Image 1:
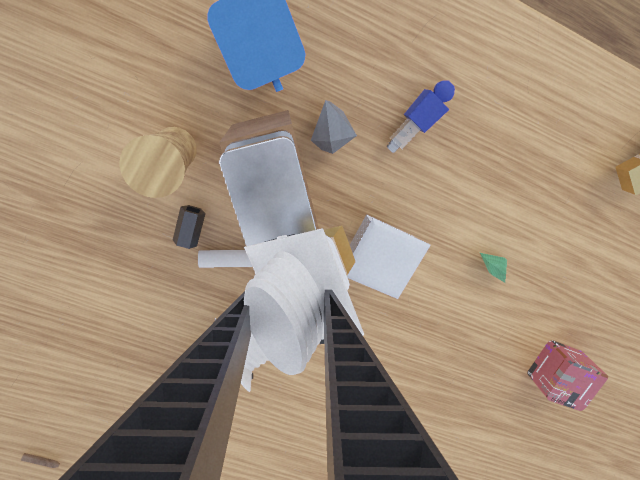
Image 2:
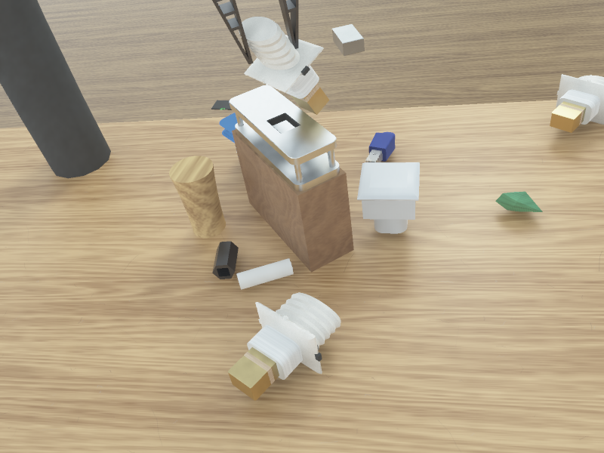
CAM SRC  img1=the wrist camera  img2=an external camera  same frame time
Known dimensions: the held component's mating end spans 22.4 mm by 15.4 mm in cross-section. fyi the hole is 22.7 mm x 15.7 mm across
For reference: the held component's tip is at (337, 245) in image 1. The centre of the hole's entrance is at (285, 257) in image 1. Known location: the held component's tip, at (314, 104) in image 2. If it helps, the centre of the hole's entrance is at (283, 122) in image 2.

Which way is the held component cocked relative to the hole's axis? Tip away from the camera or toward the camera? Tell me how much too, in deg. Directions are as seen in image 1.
toward, 1.0°
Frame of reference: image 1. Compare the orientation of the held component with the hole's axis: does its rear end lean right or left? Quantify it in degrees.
left, 25.9°
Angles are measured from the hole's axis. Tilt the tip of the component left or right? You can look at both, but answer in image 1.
Left
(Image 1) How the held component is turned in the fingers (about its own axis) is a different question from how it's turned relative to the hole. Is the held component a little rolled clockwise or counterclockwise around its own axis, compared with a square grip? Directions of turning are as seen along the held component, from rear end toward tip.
counterclockwise
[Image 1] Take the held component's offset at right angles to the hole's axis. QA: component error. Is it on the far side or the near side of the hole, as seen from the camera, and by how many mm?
Near side, 2.9 mm
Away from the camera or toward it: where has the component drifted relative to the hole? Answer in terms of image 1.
Toward it
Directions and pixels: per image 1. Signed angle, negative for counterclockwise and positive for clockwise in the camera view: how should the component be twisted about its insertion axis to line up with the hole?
7.9°
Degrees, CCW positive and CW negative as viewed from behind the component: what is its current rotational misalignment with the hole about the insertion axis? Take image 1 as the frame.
7.9°
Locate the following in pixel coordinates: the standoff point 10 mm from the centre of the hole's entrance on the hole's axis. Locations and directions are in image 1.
(285, 264)
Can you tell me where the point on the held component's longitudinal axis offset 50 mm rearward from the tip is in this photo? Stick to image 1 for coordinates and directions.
(302, 292)
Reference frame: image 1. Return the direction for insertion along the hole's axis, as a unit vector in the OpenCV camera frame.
[-0.09, -0.36, 0.93]
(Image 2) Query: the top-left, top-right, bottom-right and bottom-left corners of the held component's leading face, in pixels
(312, 93), (329, 100), (317, 114), (300, 107)
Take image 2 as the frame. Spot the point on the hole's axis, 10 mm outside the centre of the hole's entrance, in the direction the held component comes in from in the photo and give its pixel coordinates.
(281, 111)
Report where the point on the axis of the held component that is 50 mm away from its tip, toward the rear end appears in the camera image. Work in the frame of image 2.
(281, 60)
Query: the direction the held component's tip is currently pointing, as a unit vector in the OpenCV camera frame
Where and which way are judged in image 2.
[0.50, 0.49, 0.72]
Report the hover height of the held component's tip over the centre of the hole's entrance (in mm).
4.1 mm
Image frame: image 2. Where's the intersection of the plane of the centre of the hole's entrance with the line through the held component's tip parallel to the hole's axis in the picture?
(315, 108)
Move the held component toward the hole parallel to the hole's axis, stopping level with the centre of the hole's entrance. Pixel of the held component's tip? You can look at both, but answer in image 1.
(336, 243)
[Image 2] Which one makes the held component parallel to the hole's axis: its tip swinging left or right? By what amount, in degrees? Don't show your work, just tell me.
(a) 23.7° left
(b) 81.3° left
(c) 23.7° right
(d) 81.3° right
a
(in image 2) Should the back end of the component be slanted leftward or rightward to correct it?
It should be slanted rightward.
